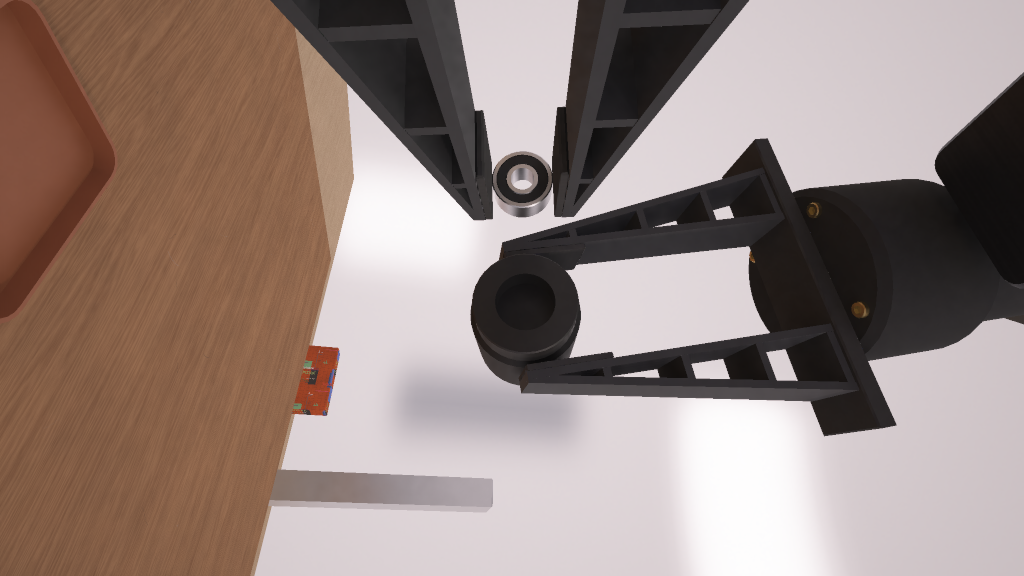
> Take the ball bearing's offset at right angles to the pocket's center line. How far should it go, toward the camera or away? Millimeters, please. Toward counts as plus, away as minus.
+28 mm

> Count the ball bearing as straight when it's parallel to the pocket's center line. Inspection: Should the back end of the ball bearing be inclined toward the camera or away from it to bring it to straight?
The back end should be inclined 10° away from the camera.

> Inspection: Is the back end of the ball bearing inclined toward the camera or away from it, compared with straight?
The back end is inclined 10° toward the camera.

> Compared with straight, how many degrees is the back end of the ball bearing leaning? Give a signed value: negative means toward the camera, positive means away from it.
-10°
